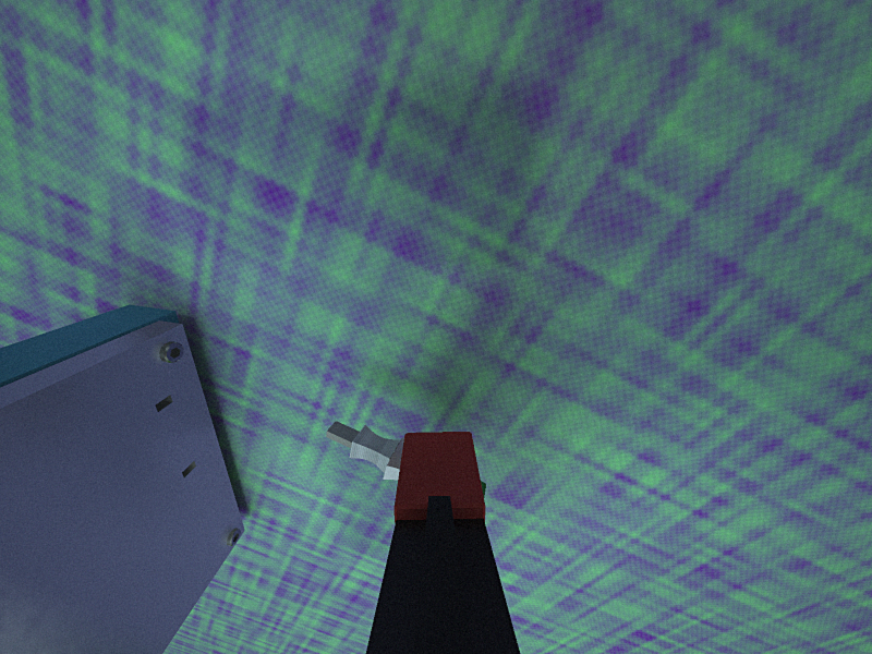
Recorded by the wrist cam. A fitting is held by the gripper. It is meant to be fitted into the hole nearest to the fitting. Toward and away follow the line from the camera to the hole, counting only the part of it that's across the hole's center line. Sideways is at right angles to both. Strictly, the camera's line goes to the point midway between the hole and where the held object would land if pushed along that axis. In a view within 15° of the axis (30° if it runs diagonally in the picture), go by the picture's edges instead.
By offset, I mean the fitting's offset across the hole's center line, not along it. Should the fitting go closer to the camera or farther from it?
Farther
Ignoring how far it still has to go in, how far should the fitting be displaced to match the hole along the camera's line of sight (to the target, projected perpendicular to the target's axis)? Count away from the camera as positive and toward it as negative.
+1.2 mm
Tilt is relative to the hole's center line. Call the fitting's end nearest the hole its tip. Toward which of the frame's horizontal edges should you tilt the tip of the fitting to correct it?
Toward the bottom edge
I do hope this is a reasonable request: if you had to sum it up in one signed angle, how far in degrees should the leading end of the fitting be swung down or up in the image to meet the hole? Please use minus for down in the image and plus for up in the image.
-14°
